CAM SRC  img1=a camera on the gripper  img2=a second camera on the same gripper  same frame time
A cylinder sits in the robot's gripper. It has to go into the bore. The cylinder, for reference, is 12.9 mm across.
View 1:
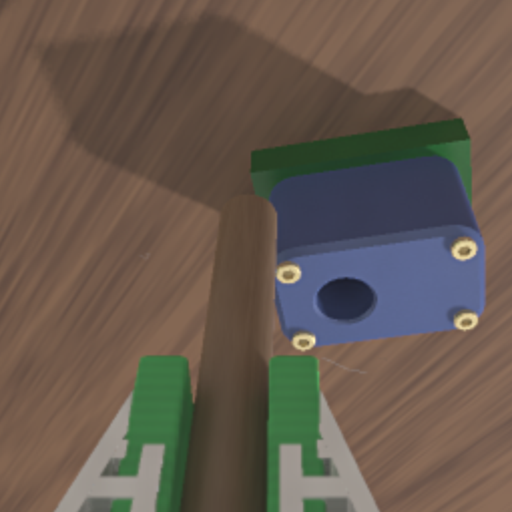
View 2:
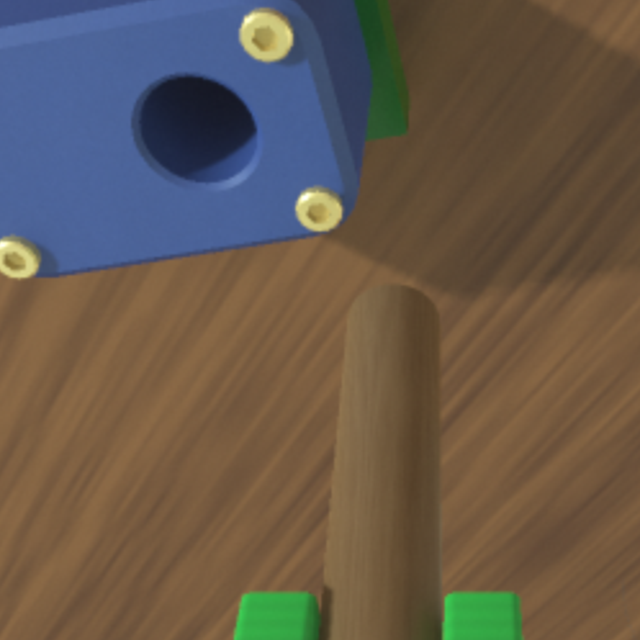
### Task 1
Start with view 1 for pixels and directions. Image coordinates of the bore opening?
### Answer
(344, 301)
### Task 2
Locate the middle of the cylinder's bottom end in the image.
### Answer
(248, 217)
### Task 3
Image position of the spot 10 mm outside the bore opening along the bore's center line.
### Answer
(347, 329)
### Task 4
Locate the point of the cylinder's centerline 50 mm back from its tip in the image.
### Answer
(234, 387)
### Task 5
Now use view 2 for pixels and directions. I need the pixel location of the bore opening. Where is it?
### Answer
(197, 134)
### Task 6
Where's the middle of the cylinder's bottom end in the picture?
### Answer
(393, 322)
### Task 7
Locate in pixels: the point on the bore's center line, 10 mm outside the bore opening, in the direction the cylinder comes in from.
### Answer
(183, 175)
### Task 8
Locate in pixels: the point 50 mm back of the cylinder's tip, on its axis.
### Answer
(381, 603)
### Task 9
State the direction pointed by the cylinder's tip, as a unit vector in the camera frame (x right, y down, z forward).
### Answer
[-0.02, -0.67, 0.74]
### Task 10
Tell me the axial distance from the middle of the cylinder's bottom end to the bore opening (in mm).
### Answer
2.0 mm
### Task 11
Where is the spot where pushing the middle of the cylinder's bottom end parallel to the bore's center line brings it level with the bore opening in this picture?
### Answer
(394, 313)
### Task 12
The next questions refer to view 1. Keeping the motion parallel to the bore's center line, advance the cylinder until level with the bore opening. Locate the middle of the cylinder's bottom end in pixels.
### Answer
(249, 212)
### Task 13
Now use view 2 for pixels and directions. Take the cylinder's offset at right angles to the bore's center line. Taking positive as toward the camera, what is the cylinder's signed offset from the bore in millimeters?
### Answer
-20.9 mm
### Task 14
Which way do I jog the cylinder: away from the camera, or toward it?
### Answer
toward
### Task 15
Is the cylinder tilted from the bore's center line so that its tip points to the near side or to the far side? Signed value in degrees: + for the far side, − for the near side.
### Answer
0.3
